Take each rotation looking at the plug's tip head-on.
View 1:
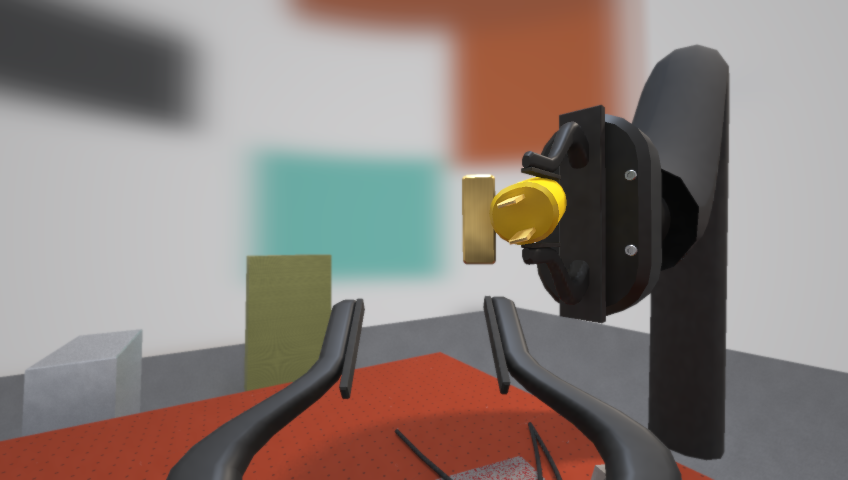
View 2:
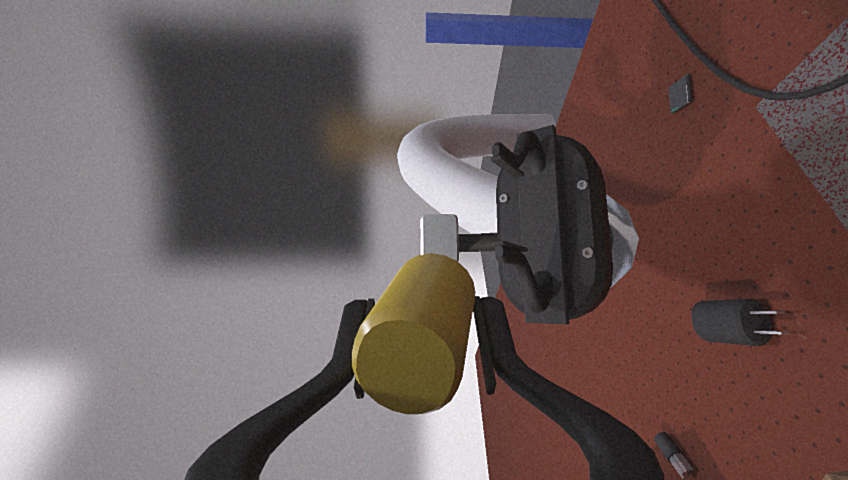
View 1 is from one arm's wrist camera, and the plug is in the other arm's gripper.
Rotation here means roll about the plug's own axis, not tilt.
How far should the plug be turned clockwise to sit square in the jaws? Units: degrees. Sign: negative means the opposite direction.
+14.9

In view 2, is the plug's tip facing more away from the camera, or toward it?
Away

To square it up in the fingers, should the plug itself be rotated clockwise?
Yes
